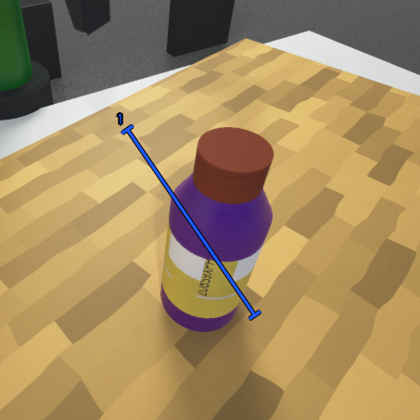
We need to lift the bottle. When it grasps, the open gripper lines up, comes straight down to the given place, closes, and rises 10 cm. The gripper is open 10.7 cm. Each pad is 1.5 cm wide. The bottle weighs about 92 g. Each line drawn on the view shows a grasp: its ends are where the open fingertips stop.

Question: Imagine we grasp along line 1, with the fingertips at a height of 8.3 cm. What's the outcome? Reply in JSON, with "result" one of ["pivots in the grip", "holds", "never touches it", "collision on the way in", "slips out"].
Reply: {"result": "slips out"}
